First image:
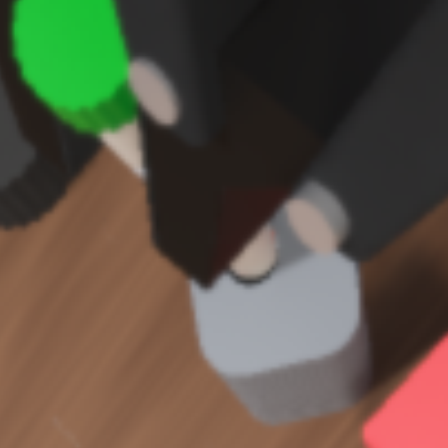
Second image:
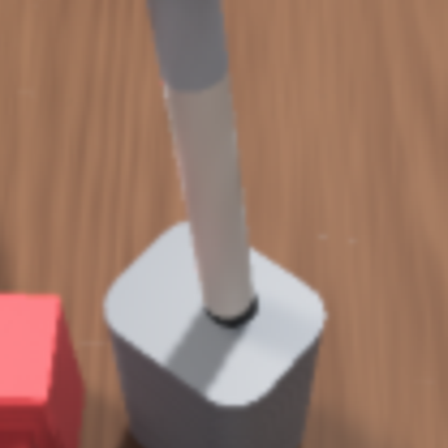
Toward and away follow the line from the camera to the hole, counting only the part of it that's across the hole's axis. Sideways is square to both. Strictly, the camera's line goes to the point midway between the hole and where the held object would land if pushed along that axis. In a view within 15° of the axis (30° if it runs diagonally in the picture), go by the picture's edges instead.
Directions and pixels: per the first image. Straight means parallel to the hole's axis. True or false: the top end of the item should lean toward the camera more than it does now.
False
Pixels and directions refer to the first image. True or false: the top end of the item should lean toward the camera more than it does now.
False
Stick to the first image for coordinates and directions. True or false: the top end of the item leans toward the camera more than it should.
True
